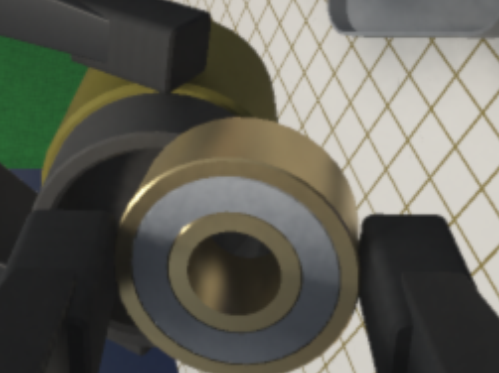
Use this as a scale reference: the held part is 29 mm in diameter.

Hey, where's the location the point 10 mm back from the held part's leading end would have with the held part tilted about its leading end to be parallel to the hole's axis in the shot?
(248, 270)
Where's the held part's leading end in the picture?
(246, 220)
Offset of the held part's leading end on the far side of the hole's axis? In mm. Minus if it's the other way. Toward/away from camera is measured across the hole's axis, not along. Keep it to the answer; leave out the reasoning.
-8.4
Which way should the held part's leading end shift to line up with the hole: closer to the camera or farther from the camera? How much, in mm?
8.4 mm farther
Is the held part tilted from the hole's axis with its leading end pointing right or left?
right
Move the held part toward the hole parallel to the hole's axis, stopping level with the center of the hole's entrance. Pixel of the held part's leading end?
(246, 199)
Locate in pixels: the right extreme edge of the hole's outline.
(261, 252)
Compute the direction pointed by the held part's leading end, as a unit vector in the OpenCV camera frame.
[0.12, -0.24, 0.96]
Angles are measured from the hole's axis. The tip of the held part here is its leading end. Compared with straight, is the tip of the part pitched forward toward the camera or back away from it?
The tip is pitched back away from the camera.
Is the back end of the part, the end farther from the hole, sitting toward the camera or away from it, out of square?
Toward the camera
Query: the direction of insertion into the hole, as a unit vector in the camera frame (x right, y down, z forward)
[-0.03, -0.31, 0.95]
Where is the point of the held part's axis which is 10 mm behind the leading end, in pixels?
(236, 264)
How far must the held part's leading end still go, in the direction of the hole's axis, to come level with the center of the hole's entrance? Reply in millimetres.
4.8 mm
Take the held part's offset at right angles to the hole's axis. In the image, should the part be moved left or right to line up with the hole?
Left
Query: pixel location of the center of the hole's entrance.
(156, 246)
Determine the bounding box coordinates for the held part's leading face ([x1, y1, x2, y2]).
[140, 117, 358, 316]
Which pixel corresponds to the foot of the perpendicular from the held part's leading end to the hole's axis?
(152, 269)
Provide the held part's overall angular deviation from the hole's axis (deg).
9
